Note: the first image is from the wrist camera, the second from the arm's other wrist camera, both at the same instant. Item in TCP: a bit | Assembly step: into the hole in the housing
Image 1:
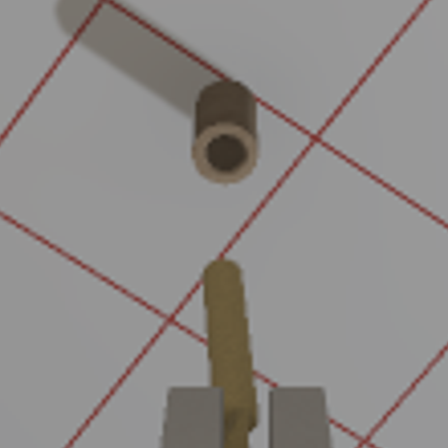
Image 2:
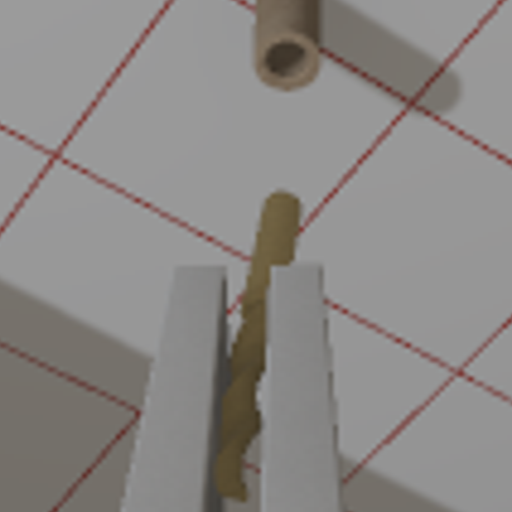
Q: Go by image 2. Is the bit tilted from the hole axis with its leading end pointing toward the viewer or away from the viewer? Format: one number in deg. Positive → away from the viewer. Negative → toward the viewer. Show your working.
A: If it were straight, the bit would be seen about 37° from end-on
It's seen about 29° from end-on
Its tail end leans 37 - 29 = 8° toward the viewer, so its leading end points away from the viewer
So: +8
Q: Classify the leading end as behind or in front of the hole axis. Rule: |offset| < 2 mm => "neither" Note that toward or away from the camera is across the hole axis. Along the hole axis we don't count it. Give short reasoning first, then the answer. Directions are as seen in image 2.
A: Image 2: leading end at (283, 206), hole at (287, 61)
Image 1: leading end at (222, 272), hole at (225, 154)
Let g be the gap along the axis, d the offset away from image 2's camera, and s the offset to the right in image 2
s ≈ -0.1 mm
In image 2 it looks 18.0 mm out along the axis: 0.53 g + 0.85 d = 18.0
In image 1 it looks 14.4 mm out along the axis: 0.43 g - 0.9 d - 0.01 s = 14.4
Solving: g = 33.8 mm, d = 0.1 mm
So: neither
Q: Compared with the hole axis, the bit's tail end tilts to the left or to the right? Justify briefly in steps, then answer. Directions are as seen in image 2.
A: Leading end at (283, 206)
50 mm back along its center line: (235, 447)
If it were straight, that would be at (275, 503)
The difference has a component of 41.1 px to the left
At about 9.98 px/mm, that's 41.1 / 9.98 = 4.1 mm
Its tail end leans asin(4.1 / 50) = 5° that way, so its leading end points to the right
So: left
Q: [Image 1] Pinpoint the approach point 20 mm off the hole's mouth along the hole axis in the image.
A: (223, 220)
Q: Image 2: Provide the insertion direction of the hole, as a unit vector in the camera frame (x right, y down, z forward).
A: [0.02, -0.61, 0.79]
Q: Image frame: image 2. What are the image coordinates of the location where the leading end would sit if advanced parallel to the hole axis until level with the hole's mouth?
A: (286, 62)
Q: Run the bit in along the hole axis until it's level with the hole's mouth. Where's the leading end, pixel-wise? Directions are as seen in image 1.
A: (225, 153)
